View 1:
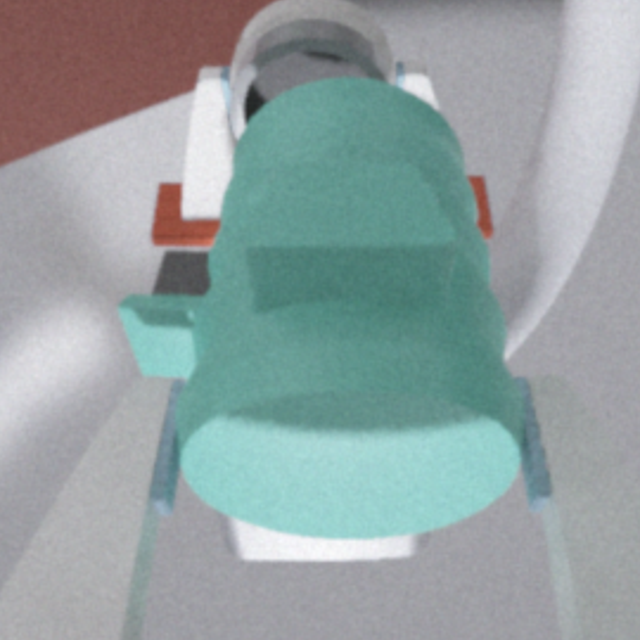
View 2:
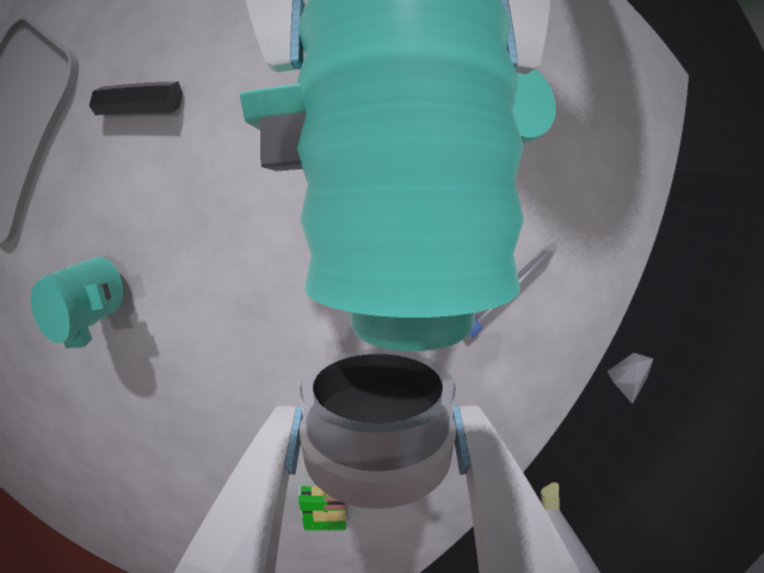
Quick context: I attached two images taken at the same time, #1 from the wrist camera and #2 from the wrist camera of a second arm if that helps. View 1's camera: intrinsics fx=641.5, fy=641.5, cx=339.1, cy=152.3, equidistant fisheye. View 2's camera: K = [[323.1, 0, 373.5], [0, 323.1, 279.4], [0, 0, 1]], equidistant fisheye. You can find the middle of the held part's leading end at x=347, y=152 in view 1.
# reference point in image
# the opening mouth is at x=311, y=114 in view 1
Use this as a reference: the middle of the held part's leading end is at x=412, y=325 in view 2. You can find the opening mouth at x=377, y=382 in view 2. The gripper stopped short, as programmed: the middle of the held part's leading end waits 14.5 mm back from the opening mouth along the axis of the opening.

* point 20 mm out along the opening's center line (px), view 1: x=310, y=168
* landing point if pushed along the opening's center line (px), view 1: x=345, y=114
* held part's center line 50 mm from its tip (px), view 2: x=407, y=85
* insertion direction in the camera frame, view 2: [0.00, 0.97, 0.24]
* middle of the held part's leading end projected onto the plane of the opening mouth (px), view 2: x=409, y=383
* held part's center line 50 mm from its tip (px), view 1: x=349, y=357
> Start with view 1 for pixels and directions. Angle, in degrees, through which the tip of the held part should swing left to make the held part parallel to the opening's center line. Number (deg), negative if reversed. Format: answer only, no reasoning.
1
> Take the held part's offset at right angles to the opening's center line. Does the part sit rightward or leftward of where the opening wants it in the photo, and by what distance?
Rightward, 7.3 mm
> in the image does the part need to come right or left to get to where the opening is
left
